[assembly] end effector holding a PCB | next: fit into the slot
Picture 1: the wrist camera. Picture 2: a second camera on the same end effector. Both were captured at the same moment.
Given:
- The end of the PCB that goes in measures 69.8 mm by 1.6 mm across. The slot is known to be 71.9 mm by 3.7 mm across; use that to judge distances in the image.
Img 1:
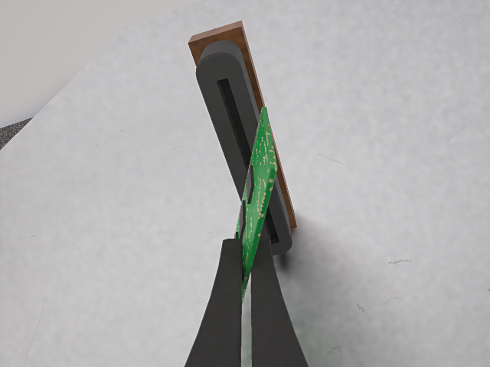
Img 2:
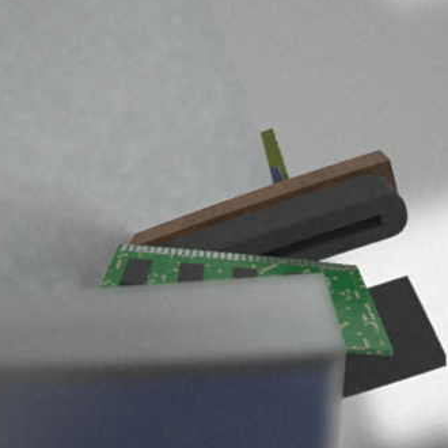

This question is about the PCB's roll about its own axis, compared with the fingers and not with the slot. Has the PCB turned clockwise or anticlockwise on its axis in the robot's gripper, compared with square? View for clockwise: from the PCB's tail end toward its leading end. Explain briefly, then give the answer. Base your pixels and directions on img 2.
Across its leading end, its midline runs from (124, 246) to (352, 266)
Square in the fingers, that would run from (126, 264) to (354, 248)
So it's rolled about 10° clockwise
=> Clockwise
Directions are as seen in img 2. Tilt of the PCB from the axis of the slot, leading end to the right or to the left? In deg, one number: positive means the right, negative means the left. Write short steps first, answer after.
Leading end at (239, 256)
10 mm back along its center line: (239, 273)
If it were straight, that would be at (239, 272)
The difference has a component of 0.3 px to the right
At about 3.71 px/mm, that's 0.3 / 3.71 = 0.1 mm
Its tail end leans asin(0.1 / 10) = 1° that way, so its leading end points to the left
=> -1
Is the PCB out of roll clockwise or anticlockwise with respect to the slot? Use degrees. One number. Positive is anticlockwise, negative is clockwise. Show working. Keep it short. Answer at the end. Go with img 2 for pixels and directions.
Across its leading end, its midline runs from (124, 246) to (352, 266)
Matched to the slot, that would run from (136, 291) to (351, 219)
So it's rolled about 26° clockwise
=> -26
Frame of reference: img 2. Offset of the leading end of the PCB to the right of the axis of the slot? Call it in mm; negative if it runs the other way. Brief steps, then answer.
Leading end at (239, 256), slot at (266, 257)
Gap along the axis ≈ 3.4 mm
Pushed straight in, it lands at (239, 250)
Its miss has a component of 26.6 px to the left
Scale that way ≈ 3.4 px/mm
Offset = 26.6 / 3.4 = 7.8 mm
=> -7.8
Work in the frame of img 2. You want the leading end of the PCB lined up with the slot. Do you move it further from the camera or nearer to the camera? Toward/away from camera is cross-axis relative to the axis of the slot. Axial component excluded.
Further
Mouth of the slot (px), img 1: (252, 172)
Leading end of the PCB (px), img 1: (245, 195)
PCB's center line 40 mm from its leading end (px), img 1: (246, 274)
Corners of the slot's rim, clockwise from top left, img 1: (216, 80), (227, 77), (279, 242), (271, 244)
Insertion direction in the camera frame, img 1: [0.00, -0.53, 0.85]
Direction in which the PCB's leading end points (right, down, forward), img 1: [-0.02, -0.52, 0.85]
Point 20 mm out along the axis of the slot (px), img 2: (270, 292)
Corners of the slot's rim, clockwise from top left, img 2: (154, 288), (380, 214), (383, 225), (159, 298)
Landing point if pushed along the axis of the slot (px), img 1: (245, 189)
